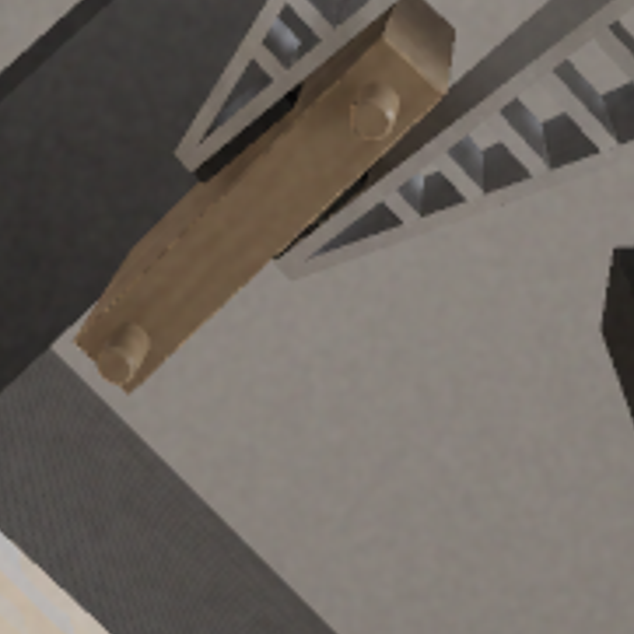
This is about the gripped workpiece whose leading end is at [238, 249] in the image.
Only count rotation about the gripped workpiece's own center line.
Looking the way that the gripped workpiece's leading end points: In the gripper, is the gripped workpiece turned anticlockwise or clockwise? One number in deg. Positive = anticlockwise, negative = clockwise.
-4
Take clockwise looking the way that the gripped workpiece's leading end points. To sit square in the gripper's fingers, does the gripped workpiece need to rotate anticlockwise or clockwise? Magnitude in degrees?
Anticlockwise, 4 degrees
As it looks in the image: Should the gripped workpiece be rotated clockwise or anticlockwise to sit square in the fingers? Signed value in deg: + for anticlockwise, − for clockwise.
-4
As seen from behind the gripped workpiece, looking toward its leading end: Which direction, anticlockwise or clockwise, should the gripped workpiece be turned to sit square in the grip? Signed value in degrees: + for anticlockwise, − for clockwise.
4
